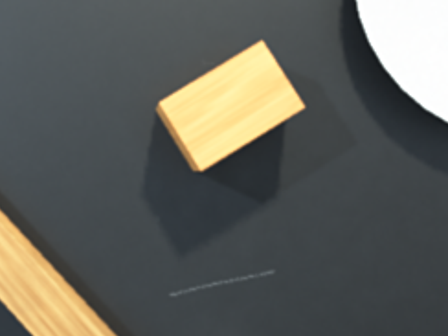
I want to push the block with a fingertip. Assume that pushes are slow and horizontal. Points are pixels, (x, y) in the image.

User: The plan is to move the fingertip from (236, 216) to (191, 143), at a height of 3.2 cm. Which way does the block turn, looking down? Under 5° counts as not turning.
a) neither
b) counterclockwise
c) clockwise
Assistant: c
